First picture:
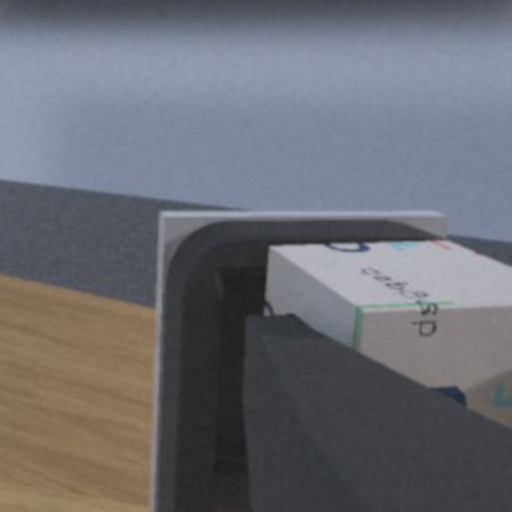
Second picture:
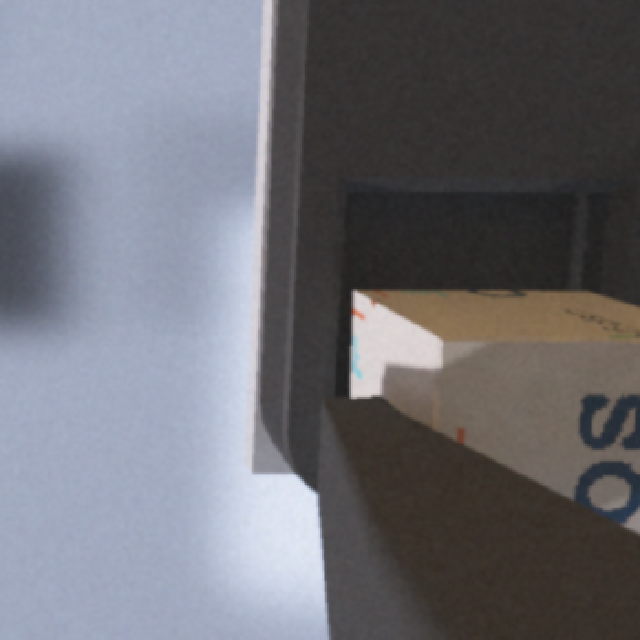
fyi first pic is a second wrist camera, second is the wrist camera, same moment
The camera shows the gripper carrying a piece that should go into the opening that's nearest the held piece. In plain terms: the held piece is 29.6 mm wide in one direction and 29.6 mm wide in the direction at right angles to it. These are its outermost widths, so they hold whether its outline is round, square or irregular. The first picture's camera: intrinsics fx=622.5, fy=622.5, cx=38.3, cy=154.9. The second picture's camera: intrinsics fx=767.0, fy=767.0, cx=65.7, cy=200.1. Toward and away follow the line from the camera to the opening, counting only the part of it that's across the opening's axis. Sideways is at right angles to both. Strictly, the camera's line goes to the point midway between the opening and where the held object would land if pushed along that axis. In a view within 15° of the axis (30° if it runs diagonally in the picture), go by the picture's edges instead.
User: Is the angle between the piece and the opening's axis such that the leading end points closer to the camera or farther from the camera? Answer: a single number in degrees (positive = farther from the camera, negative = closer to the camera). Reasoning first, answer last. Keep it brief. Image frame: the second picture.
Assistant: If it were straight, the piece would be seen about 36° from end-on
It's seen about 32° from end-on
Its back end leans 36 - 32 = 4° closer to the camera, so its leading end points farther from the camera
Final answer: 4
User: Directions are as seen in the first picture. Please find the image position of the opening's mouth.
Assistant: [327, 381]
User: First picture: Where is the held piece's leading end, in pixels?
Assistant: [349, 330]
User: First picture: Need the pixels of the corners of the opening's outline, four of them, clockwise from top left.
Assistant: [227, 278], [441, 277], [421, 477], [217, 482]
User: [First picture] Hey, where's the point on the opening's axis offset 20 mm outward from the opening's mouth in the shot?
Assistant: [403, 454]
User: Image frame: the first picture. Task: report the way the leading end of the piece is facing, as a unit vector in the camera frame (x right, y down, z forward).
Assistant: [-0.11, -0.18, 0.98]
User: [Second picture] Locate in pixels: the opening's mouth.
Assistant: [477, 327]
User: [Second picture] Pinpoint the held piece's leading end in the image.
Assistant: [463, 402]
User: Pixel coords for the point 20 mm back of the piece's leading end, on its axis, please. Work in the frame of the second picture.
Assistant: [559, 468]
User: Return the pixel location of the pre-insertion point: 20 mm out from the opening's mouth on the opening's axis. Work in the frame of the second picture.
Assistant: [586, 384]
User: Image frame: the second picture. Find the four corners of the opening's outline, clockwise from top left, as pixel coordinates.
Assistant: [352, 193], [621, 194], [593, 454], [336, 457]
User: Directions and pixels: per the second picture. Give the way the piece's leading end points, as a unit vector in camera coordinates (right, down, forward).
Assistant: [0.01, -0.08, 1.00]
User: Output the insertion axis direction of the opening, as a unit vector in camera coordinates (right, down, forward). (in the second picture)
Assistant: [-0.05, -0.13, 0.99]
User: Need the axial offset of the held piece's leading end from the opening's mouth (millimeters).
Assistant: 1.7 mm
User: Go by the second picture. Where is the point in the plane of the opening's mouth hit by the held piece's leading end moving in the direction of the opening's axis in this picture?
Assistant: [456, 397]
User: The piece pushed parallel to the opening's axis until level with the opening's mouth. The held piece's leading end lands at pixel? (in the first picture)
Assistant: [343, 326]
